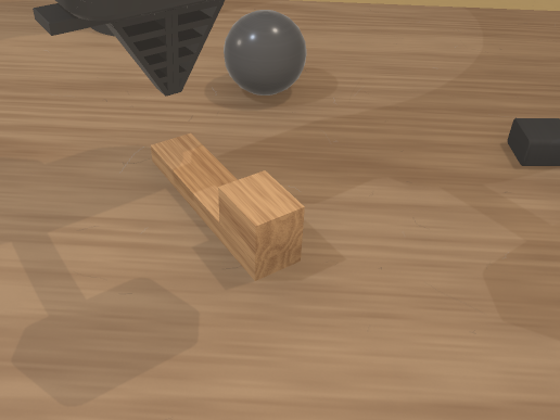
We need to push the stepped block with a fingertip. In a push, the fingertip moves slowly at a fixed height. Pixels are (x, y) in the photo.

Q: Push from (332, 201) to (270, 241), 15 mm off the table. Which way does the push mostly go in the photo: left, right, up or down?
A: left

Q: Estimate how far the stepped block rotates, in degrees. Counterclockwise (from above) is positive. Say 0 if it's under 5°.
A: -26
